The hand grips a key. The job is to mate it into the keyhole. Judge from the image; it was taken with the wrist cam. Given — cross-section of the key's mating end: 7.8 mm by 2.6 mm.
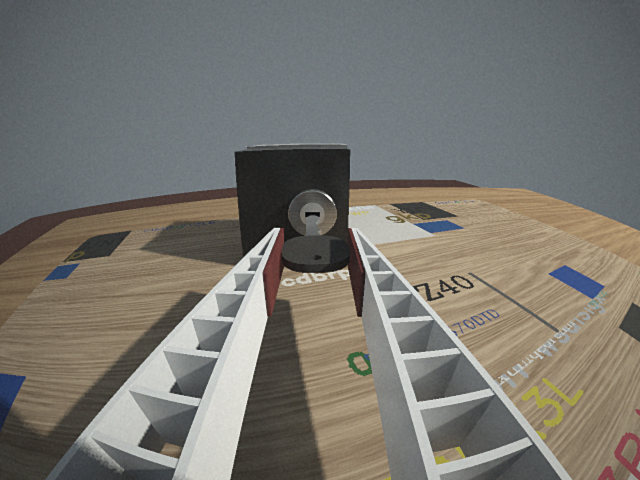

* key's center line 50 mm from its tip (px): [316, 259]
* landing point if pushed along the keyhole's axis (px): [313, 216]
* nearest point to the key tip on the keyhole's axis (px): [312, 216]
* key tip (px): [312, 217]

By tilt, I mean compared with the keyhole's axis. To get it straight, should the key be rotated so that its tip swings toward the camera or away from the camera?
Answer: Away from the camera

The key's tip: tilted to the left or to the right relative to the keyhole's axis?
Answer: left

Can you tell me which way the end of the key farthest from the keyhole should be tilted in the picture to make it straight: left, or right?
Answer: Left
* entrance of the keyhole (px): [312, 214]
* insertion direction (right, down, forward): [0.00, -0.36, 0.93]
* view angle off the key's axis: 19°
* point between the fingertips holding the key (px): [315, 245]

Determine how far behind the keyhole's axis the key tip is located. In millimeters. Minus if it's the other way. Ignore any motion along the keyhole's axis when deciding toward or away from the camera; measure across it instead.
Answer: 1
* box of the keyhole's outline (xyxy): [304, 211, 319, 217]
